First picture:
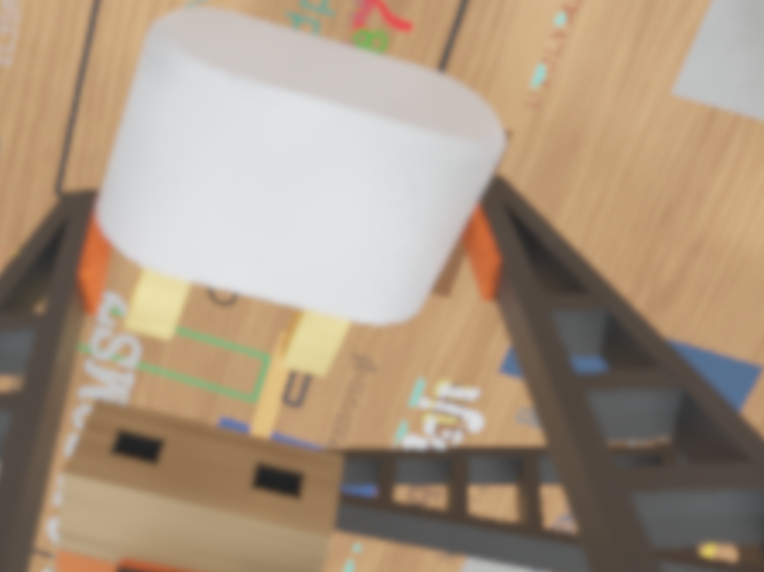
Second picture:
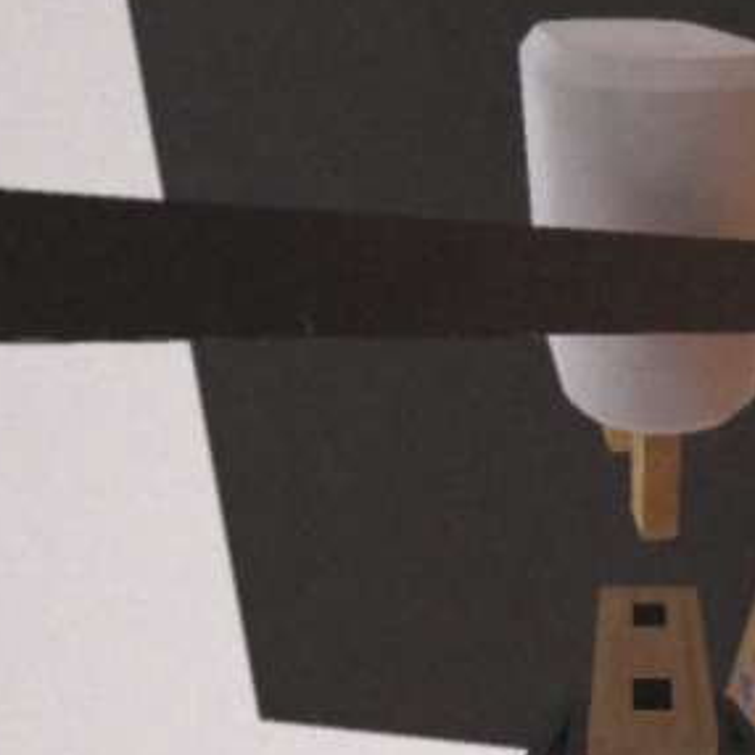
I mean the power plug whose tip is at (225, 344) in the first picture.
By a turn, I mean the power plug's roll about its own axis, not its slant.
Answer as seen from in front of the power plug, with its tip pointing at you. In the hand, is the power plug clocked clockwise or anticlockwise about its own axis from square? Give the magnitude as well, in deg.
Anticlockwise, 1°
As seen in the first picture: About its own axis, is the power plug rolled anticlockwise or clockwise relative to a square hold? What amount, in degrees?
Clockwise, 1°
